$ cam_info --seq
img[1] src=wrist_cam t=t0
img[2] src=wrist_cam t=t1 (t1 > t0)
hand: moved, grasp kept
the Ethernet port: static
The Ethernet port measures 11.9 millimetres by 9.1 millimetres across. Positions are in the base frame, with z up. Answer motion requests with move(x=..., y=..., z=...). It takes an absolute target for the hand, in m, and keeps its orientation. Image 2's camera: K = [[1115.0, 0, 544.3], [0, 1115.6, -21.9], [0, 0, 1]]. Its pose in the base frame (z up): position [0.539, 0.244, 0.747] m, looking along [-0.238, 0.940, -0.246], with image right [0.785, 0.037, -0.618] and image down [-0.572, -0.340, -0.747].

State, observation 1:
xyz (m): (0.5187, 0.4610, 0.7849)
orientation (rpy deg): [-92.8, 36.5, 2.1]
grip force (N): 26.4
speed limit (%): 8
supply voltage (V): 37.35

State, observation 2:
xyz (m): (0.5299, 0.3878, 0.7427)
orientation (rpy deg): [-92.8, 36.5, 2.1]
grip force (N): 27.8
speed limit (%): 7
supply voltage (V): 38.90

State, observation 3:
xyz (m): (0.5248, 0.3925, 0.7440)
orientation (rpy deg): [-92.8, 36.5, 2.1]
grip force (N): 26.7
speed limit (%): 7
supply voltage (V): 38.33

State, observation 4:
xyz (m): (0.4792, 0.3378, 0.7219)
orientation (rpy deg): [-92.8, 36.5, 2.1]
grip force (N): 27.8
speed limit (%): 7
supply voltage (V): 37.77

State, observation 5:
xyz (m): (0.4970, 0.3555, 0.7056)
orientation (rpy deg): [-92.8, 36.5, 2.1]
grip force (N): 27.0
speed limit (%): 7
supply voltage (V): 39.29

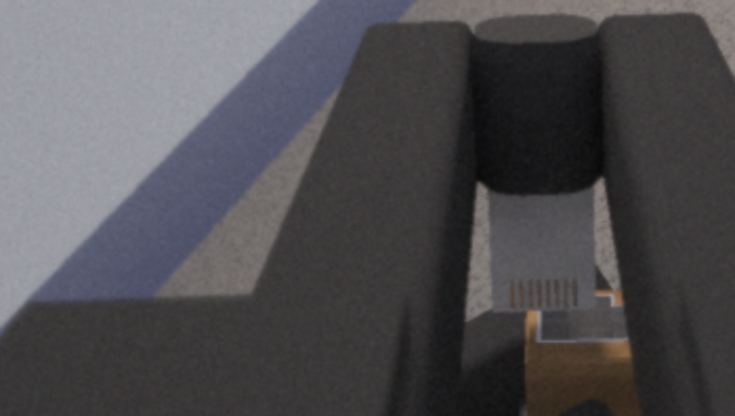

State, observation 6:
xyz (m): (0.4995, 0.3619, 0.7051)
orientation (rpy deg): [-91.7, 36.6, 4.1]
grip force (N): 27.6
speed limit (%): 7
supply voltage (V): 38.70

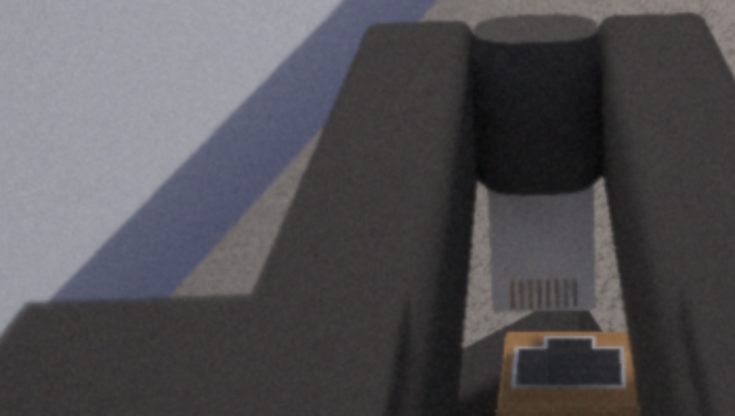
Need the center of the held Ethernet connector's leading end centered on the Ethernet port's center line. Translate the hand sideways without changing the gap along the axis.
move(x=0.5019, y=0.3586, z=0.7036)
